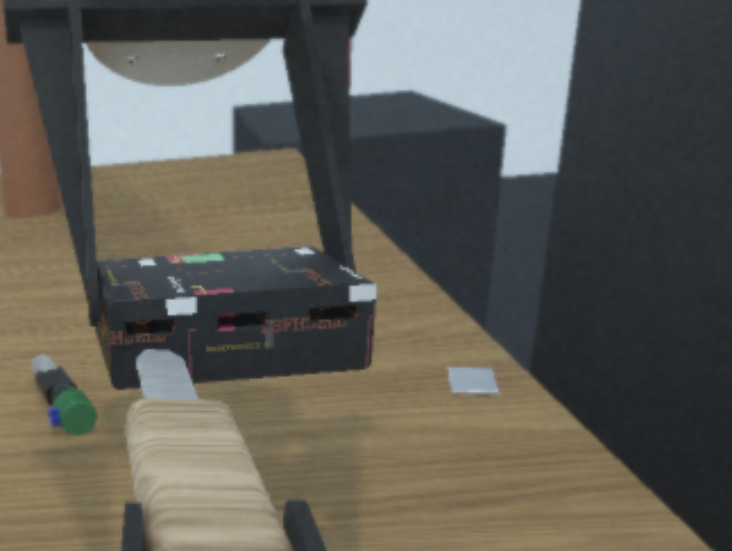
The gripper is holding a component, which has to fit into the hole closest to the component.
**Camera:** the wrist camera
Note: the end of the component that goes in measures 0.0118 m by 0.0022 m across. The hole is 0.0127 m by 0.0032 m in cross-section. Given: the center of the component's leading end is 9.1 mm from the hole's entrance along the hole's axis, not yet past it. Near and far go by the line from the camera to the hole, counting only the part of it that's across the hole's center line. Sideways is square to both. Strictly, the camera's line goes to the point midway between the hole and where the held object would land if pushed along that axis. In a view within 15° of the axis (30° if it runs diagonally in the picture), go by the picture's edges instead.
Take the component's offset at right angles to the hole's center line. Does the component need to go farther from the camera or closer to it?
Closer to the camera, by 3 mm.
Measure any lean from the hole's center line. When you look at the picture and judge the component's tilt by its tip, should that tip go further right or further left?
The tip should go further left.
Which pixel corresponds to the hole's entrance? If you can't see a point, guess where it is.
[150, 328]
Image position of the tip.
[156, 351]
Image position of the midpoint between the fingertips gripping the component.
[212, 525]
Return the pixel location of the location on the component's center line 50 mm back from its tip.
[180, 429]
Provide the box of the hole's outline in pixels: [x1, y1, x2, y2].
[126, 321, 173, 335]
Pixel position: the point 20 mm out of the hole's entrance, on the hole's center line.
[162, 351]
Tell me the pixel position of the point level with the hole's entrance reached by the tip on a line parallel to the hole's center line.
[151, 341]
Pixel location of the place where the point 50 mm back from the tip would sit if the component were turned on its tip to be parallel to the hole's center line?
[195, 427]
